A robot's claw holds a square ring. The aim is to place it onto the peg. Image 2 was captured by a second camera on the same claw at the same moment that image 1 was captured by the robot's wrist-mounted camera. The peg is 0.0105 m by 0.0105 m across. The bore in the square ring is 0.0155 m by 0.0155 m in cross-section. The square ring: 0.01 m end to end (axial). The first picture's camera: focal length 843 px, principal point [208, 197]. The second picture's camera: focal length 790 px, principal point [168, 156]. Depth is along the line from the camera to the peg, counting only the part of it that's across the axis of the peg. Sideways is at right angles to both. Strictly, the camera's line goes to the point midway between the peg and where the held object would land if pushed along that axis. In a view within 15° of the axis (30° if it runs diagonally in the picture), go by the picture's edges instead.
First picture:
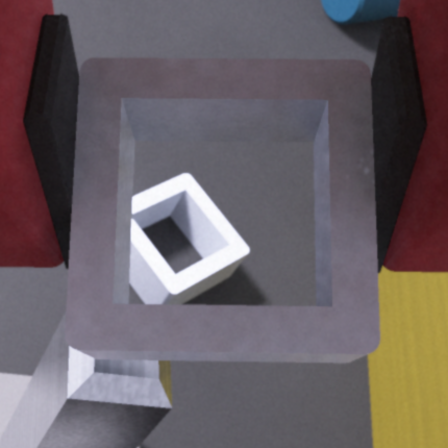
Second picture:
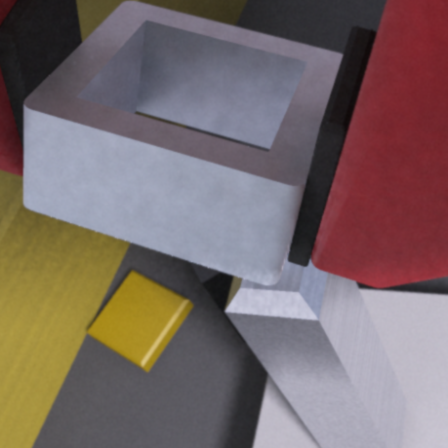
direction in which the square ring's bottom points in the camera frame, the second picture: [-0.11, 0.80, 0.58]
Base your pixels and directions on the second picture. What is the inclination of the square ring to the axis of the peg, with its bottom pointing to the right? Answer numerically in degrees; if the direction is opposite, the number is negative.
-31.4
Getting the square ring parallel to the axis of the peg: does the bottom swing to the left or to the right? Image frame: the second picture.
right
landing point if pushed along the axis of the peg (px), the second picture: [248, 276]
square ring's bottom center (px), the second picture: [185, 174]
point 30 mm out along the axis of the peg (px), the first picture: [248, 164]
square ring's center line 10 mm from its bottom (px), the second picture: [199, 79]
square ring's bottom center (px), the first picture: [223, 228]
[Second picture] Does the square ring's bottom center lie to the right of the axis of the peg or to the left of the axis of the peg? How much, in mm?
3.2 mm left
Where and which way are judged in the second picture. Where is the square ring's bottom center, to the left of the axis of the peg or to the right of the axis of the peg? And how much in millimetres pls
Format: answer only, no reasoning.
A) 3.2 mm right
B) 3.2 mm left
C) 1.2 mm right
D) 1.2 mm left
B
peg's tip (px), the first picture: [126, 344]
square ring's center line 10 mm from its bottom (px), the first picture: [223, 199]
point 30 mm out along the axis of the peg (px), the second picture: [171, 78]
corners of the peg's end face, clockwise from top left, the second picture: [253, 236], [309, 238], [298, 292], [240, 288]
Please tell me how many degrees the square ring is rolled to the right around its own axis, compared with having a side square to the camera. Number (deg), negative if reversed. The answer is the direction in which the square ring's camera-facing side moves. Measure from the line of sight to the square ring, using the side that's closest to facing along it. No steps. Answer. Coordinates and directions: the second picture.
-12.8
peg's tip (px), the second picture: [275, 263]
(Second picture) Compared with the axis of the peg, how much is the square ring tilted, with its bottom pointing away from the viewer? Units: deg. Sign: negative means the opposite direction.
-3.5
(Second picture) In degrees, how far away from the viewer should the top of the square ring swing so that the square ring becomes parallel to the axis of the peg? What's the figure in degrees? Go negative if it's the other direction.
-3.5
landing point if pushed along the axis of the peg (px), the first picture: [151, 331]
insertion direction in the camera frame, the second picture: [0.37, 0.60, 0.71]
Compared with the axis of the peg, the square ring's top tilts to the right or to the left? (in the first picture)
left
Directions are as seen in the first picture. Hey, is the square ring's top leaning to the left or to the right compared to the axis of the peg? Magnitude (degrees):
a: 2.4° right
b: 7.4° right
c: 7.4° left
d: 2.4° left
c
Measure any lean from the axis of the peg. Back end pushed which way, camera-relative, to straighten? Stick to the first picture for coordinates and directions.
Away from the camera.
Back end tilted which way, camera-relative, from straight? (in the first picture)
Toward the camera.
